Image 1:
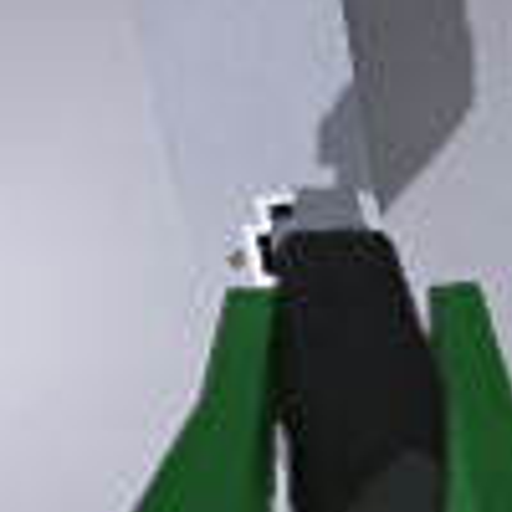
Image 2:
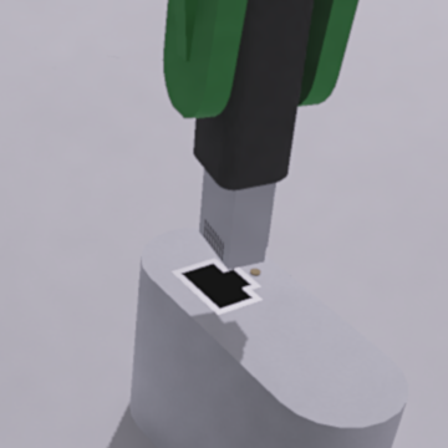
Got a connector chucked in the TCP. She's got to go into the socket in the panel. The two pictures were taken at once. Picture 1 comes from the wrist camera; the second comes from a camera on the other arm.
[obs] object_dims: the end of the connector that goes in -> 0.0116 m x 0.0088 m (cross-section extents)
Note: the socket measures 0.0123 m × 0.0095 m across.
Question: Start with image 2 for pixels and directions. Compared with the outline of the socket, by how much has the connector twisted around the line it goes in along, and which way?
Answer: Clockwise, 11°.
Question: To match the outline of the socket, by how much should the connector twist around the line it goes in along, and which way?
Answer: Anticlockwise, 11°.
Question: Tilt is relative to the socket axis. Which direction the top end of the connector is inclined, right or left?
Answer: It is inclined to the left.
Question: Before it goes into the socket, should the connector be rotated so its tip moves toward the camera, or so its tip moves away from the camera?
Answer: It should be rotated so its tip moves toward the camera.
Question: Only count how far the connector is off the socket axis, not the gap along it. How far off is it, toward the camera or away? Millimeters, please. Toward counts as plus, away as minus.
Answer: +6.2 mm
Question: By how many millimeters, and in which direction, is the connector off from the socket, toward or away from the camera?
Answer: 6.2 mm toward the camera
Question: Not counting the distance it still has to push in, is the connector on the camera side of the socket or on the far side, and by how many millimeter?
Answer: On the camera side, 6.2 mm.
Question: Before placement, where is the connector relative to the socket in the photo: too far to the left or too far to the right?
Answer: It's too far to the right.
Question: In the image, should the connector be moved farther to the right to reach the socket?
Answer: No
